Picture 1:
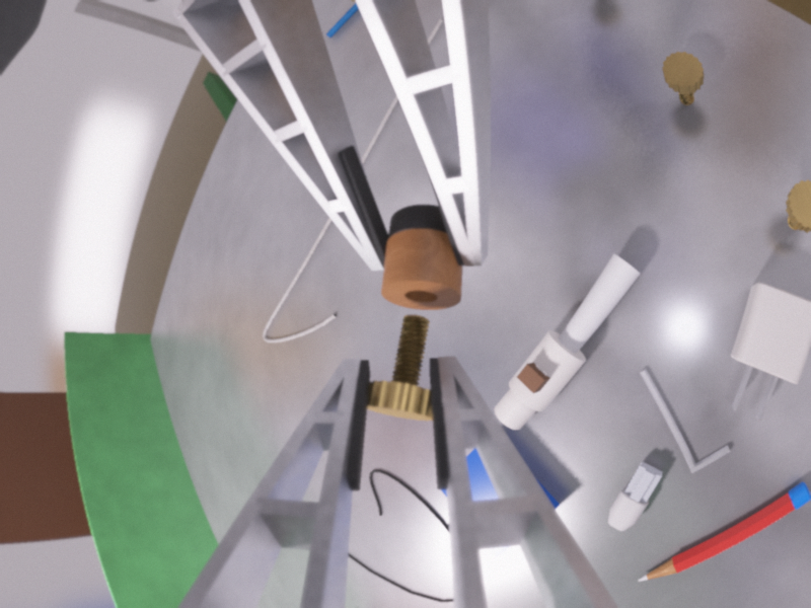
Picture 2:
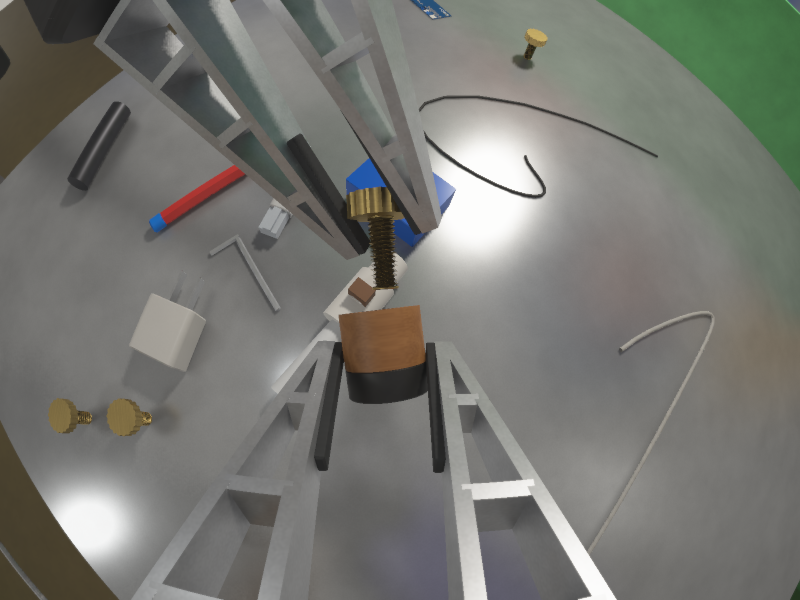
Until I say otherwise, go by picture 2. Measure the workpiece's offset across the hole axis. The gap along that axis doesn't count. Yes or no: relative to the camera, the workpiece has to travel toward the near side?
Yes
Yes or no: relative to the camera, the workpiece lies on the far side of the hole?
Yes
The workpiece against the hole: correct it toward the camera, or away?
toward the camera
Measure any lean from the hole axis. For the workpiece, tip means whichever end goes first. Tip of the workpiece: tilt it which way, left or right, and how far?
3° to the right
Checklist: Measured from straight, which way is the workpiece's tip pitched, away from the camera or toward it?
The tip is pitched 4° away from the camera.
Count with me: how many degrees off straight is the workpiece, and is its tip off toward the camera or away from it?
4 degrees, away from the camera.
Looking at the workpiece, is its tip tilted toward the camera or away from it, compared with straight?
away
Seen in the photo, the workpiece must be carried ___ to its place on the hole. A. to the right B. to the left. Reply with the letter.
B
